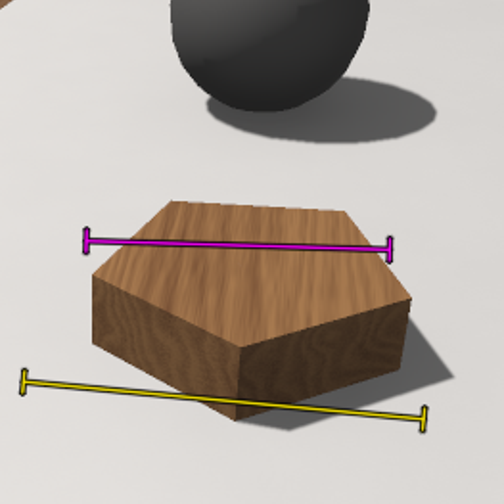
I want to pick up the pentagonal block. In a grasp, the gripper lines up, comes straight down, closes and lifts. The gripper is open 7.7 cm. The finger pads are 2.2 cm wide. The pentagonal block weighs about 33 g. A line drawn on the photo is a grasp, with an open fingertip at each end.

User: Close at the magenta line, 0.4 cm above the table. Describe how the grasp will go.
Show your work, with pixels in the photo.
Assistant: Open fingertips: (86, 240) and (389, 249)
Way in: clear.
The fingers overlap it by 1.4 cm from their tips.
Width at the pads: 4.3 cm
Once gripped, the pads press on it about 20° from head-on.
Weight: about 33 g
Center of mass: (247, 296), 2.8 cm horizontally from the middle of where it's gripped
The pads can hold that.
Answer: It's held firmly, and lifts cleanly.
